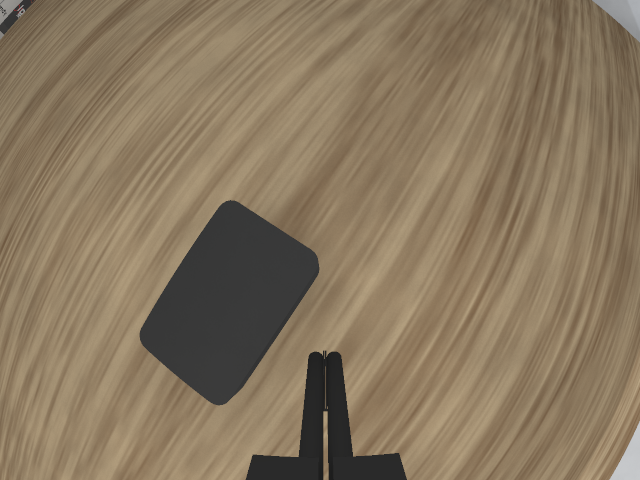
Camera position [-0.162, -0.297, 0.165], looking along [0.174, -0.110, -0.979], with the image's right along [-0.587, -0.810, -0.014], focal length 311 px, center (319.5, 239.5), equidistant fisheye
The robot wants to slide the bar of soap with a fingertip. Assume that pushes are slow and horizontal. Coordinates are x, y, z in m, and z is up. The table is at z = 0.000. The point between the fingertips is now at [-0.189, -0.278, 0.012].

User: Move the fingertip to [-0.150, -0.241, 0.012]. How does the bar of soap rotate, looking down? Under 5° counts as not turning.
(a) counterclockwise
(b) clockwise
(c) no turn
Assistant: b

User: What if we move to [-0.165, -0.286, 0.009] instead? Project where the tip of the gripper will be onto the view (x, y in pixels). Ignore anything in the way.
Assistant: [310, 322]

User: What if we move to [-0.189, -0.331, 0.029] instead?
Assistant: [421, 306]

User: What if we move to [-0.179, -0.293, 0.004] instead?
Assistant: [338, 335]

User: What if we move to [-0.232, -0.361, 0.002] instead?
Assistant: [486, 331]

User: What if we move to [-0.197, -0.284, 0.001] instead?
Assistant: [343, 371]
